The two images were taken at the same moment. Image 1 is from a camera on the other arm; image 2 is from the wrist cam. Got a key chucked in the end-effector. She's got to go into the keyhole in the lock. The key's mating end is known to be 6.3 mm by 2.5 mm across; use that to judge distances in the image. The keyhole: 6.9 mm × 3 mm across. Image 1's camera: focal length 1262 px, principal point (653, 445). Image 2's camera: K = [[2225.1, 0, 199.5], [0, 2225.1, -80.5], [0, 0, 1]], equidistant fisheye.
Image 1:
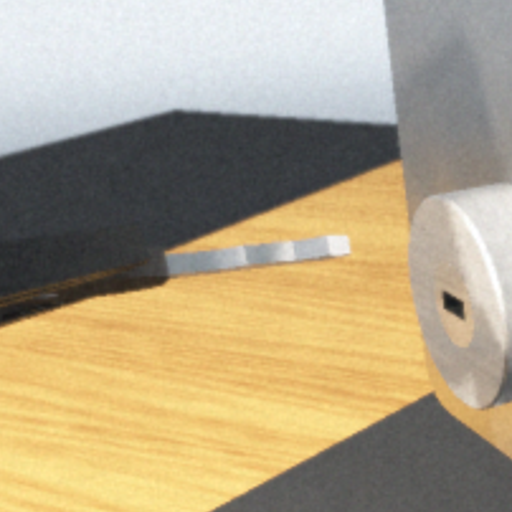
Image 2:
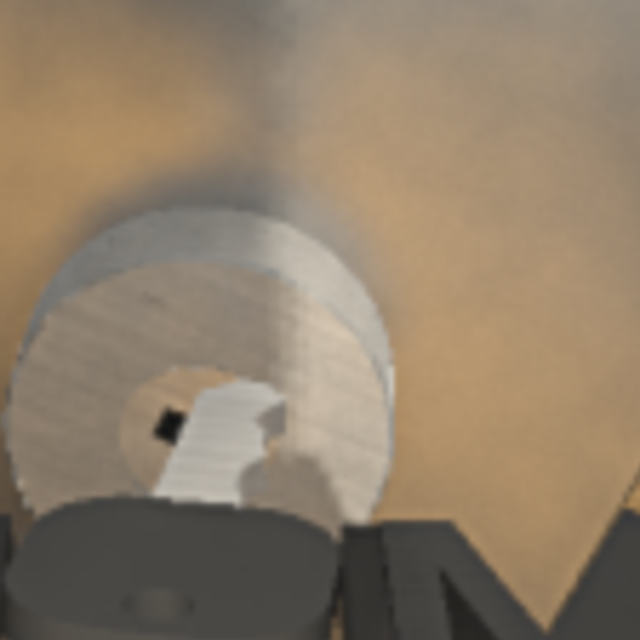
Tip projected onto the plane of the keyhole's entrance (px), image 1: (445, 226)
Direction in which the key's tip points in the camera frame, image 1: [0.89, -0.18, 0.42]
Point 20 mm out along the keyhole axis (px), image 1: (318, 336)
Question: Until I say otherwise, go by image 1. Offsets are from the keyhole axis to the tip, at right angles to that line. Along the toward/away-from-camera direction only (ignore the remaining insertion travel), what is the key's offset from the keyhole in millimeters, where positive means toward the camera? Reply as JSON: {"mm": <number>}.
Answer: {"mm": 3.7}
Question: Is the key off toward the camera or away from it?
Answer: toward
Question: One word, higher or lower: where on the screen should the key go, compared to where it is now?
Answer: lower
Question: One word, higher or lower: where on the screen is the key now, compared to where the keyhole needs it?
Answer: higher
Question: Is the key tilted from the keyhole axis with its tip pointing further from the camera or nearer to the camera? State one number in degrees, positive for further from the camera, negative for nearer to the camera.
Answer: -5.7
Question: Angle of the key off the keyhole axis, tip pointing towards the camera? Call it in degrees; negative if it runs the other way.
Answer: 5.7
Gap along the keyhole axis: 14.2 mm
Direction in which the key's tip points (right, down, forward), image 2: [0.16, -0.14, 0.98]
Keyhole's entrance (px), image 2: (197, 437)
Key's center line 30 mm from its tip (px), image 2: (180, 576)
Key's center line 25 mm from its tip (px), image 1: (146, 269)
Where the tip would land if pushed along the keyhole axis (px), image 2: (258, 317)
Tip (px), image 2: (250, 397)
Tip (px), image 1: (347, 245)
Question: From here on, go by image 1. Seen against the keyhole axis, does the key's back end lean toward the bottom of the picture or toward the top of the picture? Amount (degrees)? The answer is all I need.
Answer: Up, 4.6°
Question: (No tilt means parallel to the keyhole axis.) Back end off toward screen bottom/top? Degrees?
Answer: Toward screen top, 4.6°
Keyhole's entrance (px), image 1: (453, 305)
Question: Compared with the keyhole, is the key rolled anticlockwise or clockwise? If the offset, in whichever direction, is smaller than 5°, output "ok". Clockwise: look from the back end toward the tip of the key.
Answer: Anticlockwise
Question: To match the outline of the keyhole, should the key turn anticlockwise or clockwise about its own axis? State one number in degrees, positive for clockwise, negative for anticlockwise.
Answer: 22.1
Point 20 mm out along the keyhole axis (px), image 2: (179, 564)
